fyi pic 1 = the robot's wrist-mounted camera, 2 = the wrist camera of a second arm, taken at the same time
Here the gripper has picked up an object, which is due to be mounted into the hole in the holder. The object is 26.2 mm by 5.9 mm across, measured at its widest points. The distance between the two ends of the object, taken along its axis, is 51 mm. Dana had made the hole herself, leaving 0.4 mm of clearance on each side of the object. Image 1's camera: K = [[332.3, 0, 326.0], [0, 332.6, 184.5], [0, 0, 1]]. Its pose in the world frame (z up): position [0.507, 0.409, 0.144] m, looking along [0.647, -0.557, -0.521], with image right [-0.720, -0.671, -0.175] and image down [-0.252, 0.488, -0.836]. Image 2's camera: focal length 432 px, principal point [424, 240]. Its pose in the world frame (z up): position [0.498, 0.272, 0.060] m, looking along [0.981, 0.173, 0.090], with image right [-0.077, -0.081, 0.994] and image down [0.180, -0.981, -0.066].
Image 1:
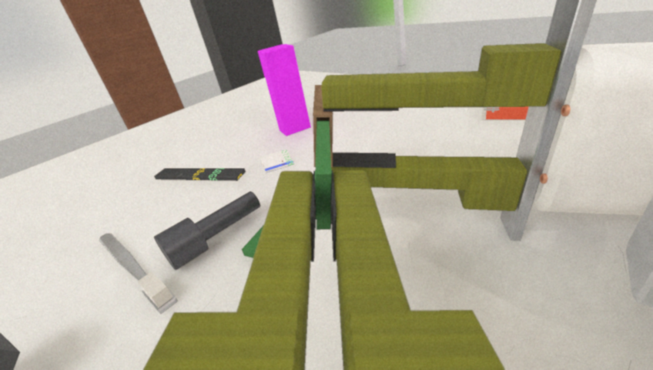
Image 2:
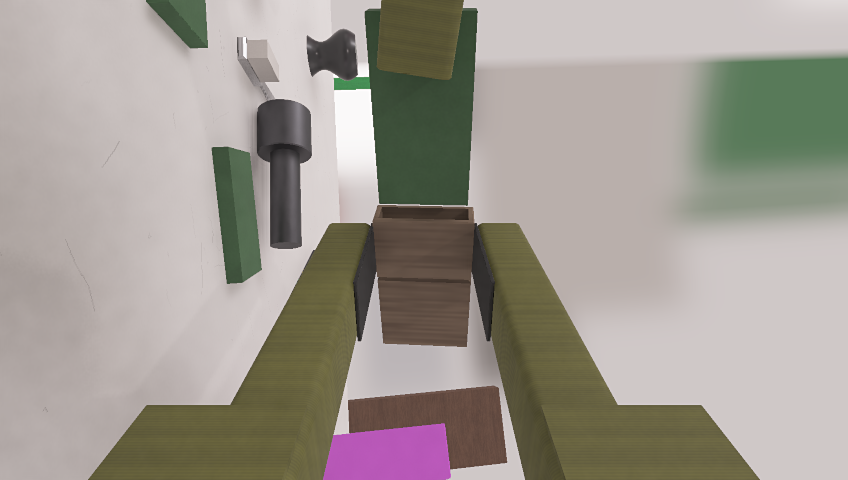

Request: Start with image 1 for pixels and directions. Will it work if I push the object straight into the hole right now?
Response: Yes. It's lined up and straight, so slide it straight in.

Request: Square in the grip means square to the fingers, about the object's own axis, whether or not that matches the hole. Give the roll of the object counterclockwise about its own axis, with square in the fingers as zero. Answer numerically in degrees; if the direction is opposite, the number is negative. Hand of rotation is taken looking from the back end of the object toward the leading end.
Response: 0
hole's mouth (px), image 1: [323, 141]
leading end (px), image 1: [323, 145]
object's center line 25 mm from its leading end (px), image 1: [323, 169]
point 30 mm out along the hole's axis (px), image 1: [323, 170]
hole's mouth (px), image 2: [424, 213]
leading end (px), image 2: [423, 200]
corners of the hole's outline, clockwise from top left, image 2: [381, 206], [468, 208], [468, 220], [378, 217]
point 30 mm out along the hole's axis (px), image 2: [422, 115]
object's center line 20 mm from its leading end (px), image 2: [423, 135]
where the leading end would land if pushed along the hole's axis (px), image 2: [424, 213]
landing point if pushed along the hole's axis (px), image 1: [323, 141]
